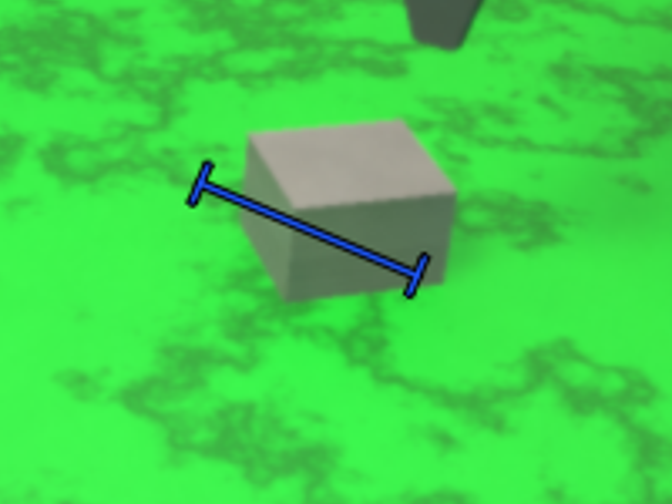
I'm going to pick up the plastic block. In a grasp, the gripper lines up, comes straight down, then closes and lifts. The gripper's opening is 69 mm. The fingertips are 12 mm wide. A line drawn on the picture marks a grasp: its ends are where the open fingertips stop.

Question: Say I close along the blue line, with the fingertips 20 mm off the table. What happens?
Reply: It slips out as the fingers close.
